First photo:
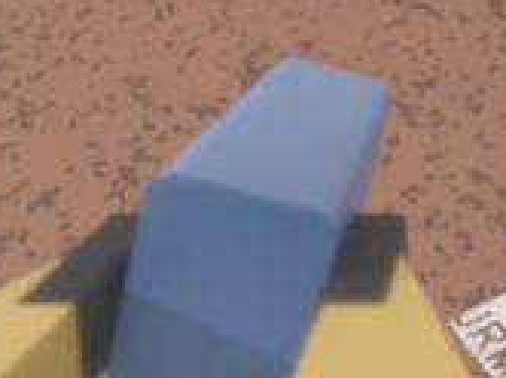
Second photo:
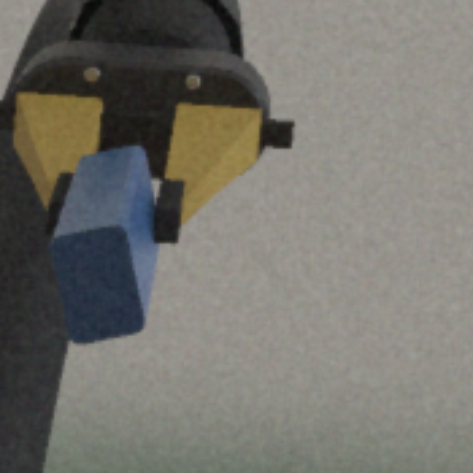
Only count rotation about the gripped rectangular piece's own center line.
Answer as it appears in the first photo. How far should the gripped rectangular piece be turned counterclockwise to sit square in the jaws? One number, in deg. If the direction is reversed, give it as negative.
16

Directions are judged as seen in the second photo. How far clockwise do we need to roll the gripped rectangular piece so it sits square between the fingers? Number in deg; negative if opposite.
16

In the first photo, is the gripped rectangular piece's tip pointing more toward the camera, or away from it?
Away
